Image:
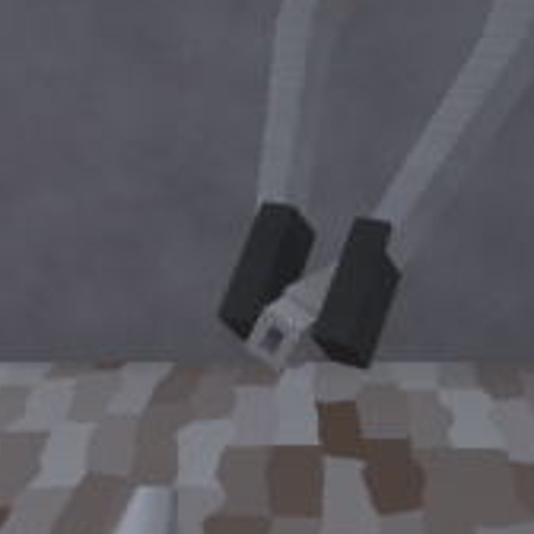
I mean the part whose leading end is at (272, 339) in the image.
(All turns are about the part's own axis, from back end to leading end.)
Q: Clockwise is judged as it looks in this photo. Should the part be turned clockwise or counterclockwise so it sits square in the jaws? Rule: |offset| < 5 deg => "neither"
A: counterclockwise
